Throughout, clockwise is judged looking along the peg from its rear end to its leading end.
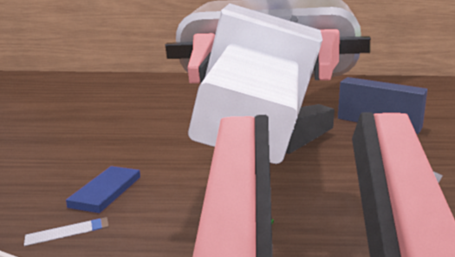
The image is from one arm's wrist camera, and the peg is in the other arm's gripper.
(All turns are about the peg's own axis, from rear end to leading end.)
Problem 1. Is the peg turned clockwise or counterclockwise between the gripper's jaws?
counterclockwise
